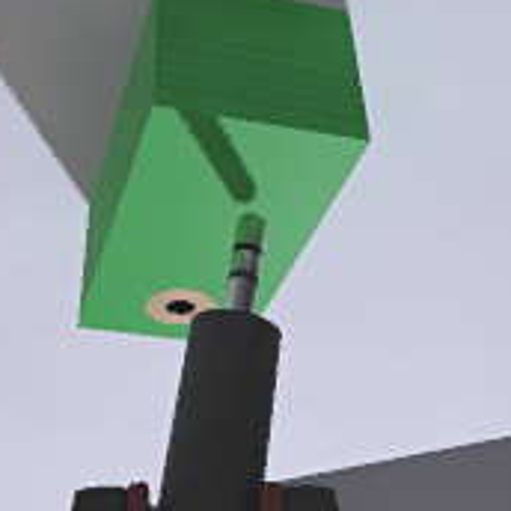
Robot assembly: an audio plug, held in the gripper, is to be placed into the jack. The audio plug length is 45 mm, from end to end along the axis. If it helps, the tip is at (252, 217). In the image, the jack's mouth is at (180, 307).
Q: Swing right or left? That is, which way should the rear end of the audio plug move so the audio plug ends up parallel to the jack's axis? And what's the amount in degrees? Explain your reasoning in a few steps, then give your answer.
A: Tip at (252, 217)
30 mm back along its center line: (213, 480)
If it were straight, that would be at (266, 476)
The difference has a component of 52.7 px left
At about 10.11 px/mm, that's 52.7 / 10.11 = 5.2 mm
Its rear end leans asin(5.2 / 30) = 10° that way, so its tip points right
So: 10° right
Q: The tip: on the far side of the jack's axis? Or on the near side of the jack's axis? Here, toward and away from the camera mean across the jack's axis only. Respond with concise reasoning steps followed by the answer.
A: Tip at (252, 217), jack at (180, 307)
Gap along the axis ≈ 1.3 mm
Pushed straight in, it lands at (252, 208)
Its miss has a component of 96.5 px to the near side
Scale that way ≈ 4.07 px/mm
Offset = 96.5 / 4.07 = 23.7 mm
So: near side
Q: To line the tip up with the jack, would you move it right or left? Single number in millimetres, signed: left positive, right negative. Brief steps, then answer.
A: Tip at (252, 217), jack at (180, 307)
Gap along the axis ≈ 1.3 mm
Pushed straight in, it lands at (252, 208)
Its miss has a component of 73.0 px right
Scale that way ≈ 7.66 px/mm
Offset = 73.0 / 7.66 = 9.5 mm
So: 9.5
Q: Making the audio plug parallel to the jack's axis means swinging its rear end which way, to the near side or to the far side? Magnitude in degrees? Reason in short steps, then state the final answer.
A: If it were straight, the audio plug would be seen about 56° from end-on
It's seen about 61° from end-on
Its rear end leans 61 - 56 = 5° to the far side, so its tip points to the near side
So: 5° to the near side
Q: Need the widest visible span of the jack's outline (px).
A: 30
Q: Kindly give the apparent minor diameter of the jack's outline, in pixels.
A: 15
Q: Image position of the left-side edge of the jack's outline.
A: (165, 307)
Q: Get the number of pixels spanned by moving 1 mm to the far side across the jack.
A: 3.5
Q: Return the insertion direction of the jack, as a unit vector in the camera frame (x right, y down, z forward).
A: [-0.01, -0.72, 0.69]
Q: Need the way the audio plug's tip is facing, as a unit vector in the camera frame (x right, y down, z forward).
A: [0.17, -0.77, 0.61]
